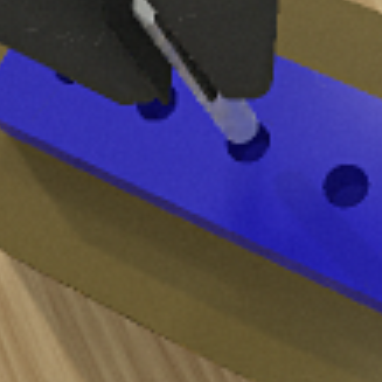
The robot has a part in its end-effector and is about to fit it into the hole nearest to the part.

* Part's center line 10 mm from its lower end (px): [225, 104]
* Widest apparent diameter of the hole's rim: 45 px
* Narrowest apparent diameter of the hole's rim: 41 px
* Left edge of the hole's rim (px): [226, 142]
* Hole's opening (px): [248, 141]
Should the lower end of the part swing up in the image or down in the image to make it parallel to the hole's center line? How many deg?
Down, 1 degree
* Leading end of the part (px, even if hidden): [241, 127]
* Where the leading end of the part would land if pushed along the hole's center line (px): [248, 137]
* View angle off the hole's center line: 24 degrees
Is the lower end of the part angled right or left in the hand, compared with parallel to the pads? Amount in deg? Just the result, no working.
0 degrees
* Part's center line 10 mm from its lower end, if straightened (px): [225, 102]
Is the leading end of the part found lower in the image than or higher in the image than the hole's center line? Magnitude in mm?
Higher, 0.7 mm
